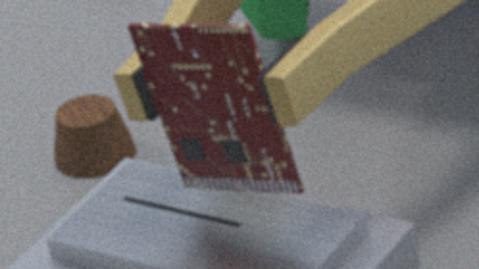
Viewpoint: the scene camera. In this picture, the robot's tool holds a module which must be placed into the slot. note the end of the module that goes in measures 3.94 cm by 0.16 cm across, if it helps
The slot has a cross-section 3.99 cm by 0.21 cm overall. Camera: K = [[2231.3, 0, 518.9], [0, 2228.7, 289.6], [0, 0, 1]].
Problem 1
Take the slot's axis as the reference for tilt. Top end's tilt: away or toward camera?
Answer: away

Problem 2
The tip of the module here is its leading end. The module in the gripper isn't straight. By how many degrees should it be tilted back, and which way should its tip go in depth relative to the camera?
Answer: 6°, tip away from the camera

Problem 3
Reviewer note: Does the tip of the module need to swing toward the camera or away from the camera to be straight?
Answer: The tip needs to swing 6° away from the camera.

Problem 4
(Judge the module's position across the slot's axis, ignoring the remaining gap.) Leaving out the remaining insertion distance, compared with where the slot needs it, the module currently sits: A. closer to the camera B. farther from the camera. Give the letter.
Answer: A

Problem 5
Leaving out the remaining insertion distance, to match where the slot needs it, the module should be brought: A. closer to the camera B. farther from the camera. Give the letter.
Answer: B

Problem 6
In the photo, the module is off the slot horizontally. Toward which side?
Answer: The right side

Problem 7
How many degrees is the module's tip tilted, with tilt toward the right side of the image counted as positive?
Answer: 7°
